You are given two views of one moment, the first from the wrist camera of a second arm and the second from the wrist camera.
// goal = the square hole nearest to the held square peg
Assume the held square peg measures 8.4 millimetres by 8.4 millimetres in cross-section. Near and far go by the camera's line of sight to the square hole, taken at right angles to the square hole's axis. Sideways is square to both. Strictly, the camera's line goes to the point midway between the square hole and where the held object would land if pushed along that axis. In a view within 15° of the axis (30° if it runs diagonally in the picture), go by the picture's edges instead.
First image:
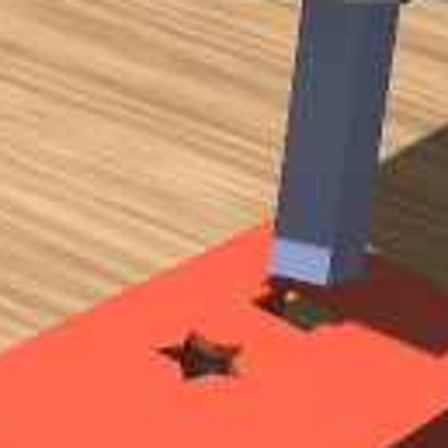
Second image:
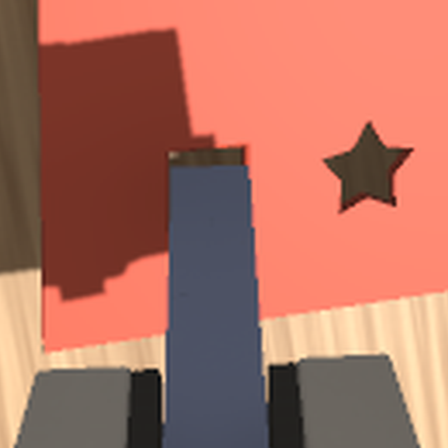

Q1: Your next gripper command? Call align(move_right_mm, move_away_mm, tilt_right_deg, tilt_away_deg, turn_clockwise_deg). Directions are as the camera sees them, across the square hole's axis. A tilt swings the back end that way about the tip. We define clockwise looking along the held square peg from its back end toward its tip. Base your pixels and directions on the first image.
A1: align(-1.1, -0.2, 4, -18, 3)
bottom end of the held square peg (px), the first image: (314,274)
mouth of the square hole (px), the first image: (299,303)
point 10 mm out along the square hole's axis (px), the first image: (314,235)
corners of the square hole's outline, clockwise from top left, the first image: (251,301), (293,278), (348,306), (306,330)
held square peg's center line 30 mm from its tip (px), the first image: (347,29)
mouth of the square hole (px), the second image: (207,189)
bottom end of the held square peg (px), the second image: (211,199)
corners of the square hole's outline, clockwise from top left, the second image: (169,155), (246,146), (245,222), (169,232)
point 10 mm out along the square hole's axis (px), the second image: (230,228)
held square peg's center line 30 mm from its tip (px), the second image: (215,422)
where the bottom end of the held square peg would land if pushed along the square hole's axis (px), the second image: (201,182)
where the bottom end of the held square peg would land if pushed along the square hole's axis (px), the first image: (308,304)
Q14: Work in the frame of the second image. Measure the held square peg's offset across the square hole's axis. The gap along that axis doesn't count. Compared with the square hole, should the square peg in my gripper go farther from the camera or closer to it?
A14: It should go farther from the camera.
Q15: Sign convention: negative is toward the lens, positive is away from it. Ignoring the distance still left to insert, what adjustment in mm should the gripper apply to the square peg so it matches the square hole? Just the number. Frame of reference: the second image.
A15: 1.1
